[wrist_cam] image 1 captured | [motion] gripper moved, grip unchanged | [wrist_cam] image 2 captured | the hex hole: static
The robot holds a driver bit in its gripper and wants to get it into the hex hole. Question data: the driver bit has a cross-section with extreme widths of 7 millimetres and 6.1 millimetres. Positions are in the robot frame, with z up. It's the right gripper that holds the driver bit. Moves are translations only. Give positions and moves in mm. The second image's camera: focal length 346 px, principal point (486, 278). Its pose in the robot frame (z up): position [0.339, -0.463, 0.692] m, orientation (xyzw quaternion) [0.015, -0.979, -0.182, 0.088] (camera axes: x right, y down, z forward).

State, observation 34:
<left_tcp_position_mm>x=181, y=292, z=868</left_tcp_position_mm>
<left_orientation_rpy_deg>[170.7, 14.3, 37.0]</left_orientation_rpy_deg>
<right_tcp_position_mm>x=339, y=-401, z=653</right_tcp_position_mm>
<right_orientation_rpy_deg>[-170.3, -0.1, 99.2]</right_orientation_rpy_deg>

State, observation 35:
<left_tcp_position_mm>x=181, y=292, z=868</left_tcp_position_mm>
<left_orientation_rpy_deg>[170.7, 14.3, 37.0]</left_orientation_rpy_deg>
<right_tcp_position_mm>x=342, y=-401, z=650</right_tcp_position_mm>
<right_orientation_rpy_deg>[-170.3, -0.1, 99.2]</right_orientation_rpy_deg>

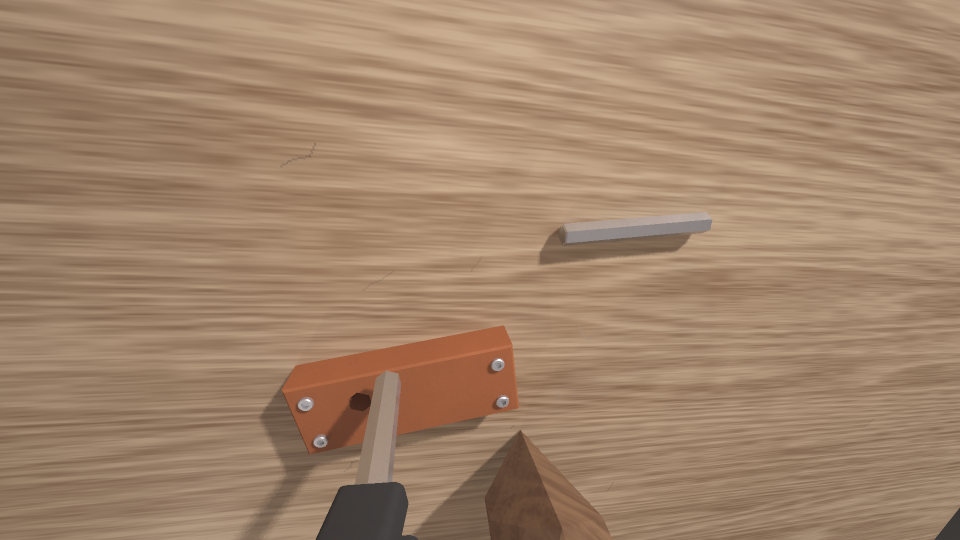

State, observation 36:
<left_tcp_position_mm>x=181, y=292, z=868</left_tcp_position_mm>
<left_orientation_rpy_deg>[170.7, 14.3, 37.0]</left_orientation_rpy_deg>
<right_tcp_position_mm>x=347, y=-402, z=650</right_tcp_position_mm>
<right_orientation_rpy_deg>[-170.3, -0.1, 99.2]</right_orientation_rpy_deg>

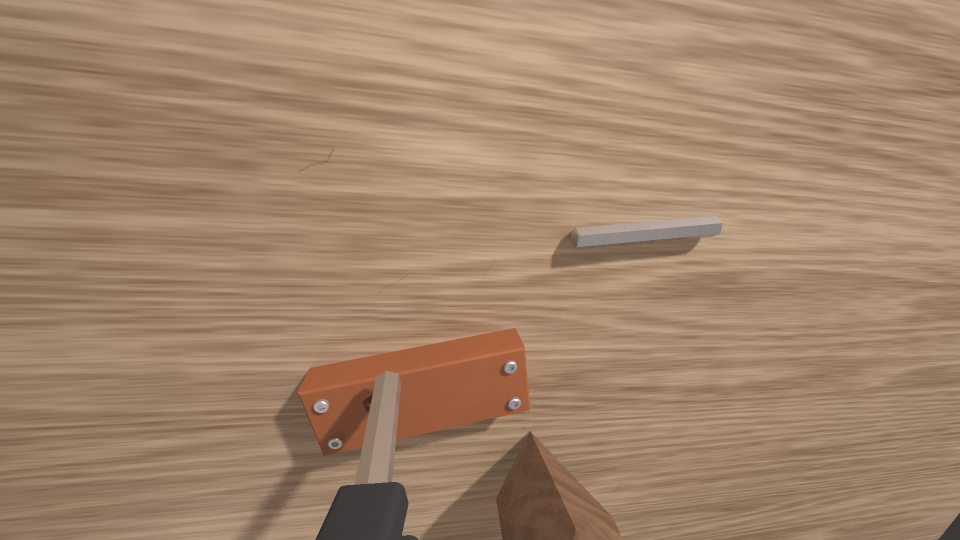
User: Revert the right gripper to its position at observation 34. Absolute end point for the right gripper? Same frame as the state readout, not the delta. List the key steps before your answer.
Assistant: Now at x=347, y=-402, z=650
Move by x=-8, y=1, z=3
x: 347 - 8 = 339
y: -402 + 1 = -401
z: 650 + 3 = 653
So: x=339, y=-401, z=653
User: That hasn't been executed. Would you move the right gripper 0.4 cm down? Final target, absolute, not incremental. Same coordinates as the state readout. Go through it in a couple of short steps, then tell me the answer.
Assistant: Now at x=347, y=-402, z=650
Move by x=0, y=0, z=-4
x: 347 + 0 = 347
y: -402 + 0 = -402
z: 650 - 4 = 646
So: x=347, y=-402, z=646
